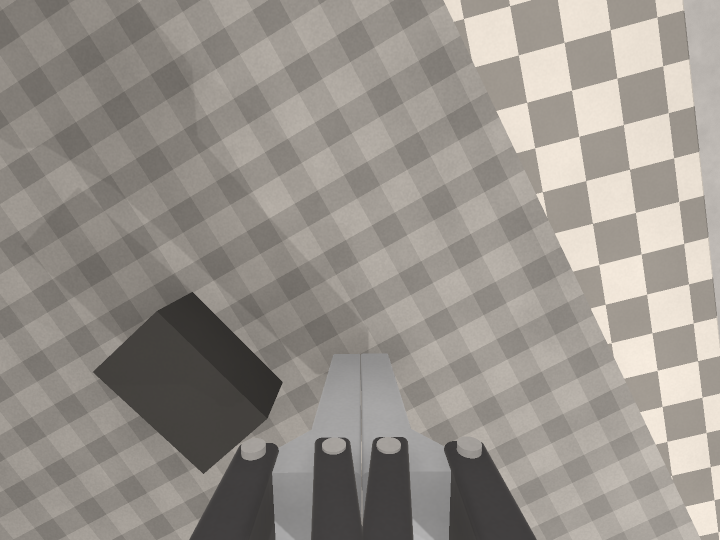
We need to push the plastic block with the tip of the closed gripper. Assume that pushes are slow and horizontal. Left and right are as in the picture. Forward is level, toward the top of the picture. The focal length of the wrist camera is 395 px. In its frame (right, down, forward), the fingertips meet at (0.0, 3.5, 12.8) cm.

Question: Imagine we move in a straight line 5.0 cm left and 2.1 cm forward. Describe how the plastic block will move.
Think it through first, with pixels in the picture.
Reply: The push goes from (360, 377) to (201, 313).
In the picture, it goes mostly left.
The center of mass is at (197, 377). Projected to the push's height, it's at (205, 369).
The push's line passes above the center of mass.
Pushing left, above the center of mass, turns it counterclockwise.
Answer: It slides, and turns counterclockwise by about 15° (seen from above).

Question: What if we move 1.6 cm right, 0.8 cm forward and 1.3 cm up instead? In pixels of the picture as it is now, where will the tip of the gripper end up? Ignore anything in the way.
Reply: (417, 372)
